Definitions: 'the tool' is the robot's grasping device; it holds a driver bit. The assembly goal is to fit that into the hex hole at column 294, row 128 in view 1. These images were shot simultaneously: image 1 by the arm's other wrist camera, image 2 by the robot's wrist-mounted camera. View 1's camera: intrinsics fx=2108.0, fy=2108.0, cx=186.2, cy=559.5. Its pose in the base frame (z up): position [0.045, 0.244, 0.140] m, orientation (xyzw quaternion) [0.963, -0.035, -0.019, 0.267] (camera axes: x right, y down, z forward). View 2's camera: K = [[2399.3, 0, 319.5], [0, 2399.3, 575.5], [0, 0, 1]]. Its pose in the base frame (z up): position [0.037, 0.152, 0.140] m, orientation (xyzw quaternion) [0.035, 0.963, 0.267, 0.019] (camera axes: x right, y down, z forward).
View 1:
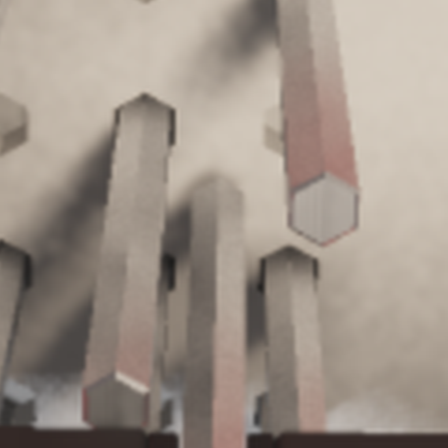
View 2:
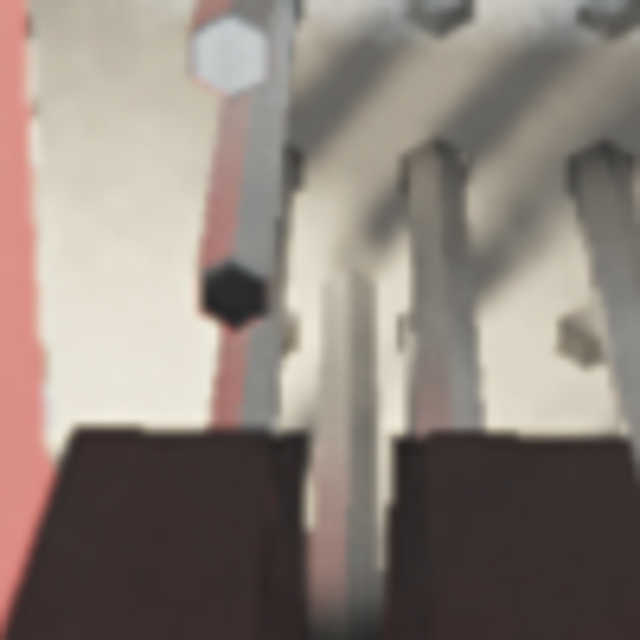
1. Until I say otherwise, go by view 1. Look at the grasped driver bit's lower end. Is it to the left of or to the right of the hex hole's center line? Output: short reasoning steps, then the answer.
Tip at (218, 204), hex hole at (294, 128)
Gap along the axis ≈ 2.9 mm
Pushed straight in, it lands at (218, 184)
Its miss has a component of 76.7 px to the left
Scale that way ≈ 18.1 px/mm
Offset = 76.7 / 18.1 = 4.2 mm
Answer: Left
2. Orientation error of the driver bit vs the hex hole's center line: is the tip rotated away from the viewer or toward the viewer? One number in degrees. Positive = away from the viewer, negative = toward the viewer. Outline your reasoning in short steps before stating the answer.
If it were straight, the driver bit would be seen about 21° from end-on
It's seen about 24° from end-on
Its rear end leans 24 - 21 = 3° away from the viewer, so its tip points toward the viewer
Answer: -3
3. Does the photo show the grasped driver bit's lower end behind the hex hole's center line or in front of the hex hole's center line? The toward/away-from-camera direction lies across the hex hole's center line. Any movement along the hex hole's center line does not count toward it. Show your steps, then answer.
View 1: tip at (218, 204), hex hole at (294, 128)
View 2: tip at (349, 296), hex hole at (269, 331)
Let g be the gap along the axis, d the offset away from view 1's camera, and s the offset to the right in view 1
s ≈ -4.2 mm
In view 1 it looks 3.7 mm out along the axis: 0.33 g + 0.94 d + 0.05 s = 3.7
In view 2 it looks -2.0 mm out along the axis: 0.43 g - 0.9 d + 0.12 s = -2.0
Solving: g = 3.0 mm, d = 3.1 mm
Answer: Behind
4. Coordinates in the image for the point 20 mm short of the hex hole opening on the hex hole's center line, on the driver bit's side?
(304, 274)
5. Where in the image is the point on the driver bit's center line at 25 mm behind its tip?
(212, 438)
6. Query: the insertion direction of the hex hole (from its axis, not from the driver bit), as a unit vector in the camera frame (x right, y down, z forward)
[0.02, -0.52, 0.86]
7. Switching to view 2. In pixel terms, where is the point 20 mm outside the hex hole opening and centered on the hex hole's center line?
(252, 526)
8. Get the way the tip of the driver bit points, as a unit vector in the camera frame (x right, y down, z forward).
[0.01, -0.47, 0.88]
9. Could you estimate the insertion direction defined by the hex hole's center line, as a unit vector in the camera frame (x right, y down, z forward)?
[0.02, -0.52, 0.86]
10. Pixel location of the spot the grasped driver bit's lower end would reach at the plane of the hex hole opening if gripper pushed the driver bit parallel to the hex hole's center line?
(349, 273)
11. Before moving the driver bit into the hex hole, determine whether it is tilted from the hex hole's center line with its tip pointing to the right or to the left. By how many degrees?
0°
